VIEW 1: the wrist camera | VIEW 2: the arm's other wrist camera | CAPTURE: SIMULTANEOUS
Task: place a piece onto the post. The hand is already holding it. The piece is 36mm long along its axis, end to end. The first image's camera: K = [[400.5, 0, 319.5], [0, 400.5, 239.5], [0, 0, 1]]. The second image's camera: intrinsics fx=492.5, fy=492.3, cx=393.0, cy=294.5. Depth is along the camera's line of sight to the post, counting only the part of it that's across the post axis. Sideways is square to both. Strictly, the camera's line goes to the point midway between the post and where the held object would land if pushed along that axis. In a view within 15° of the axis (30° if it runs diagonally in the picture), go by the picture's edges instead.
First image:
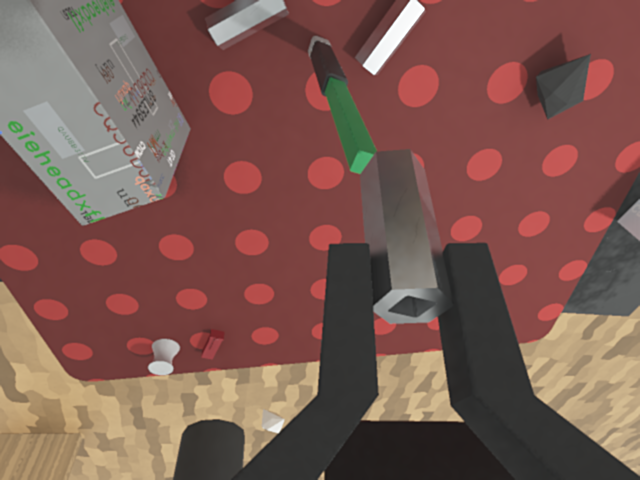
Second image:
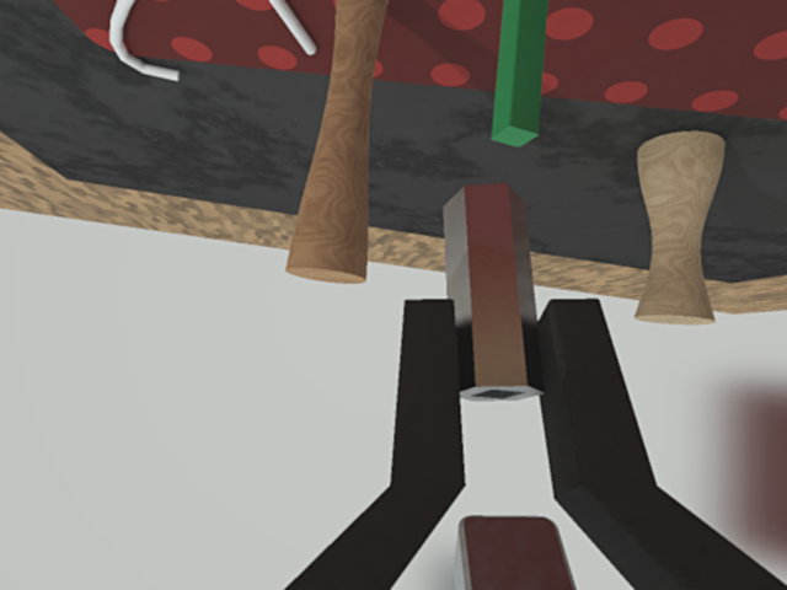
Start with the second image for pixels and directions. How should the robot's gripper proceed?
Tilt the piece's tail end 8° left and 13° farther from the camera, pivoting on its leading end. Turn it 4° counterclockwise, as seen from its tail end. Shift the piece 5 mm right and 3 mm closer to the camera. Then push it straight on.
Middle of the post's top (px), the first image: [364, 163]
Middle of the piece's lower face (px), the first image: [391, 171]
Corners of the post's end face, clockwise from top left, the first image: [358, 150], [380, 156], [370, 176], [349, 170]
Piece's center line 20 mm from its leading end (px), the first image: [401, 237]
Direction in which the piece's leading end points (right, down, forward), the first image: [0.01, -0.79, 0.61]
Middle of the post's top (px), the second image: [514, 137]
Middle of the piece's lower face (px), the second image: [483, 203]
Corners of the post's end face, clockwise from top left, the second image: [490, 139], [508, 125], [539, 134], [519, 147]
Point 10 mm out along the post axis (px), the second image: [510, 188]
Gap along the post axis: 12 mm
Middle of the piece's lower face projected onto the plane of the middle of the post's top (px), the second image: [488, 144]
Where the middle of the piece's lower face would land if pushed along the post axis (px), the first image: [381, 149]
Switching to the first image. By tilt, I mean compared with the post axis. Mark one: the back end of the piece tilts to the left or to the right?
left
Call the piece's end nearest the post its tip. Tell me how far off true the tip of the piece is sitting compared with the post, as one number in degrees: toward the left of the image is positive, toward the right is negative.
-12°
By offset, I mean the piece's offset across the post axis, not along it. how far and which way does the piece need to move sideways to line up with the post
5 mm left
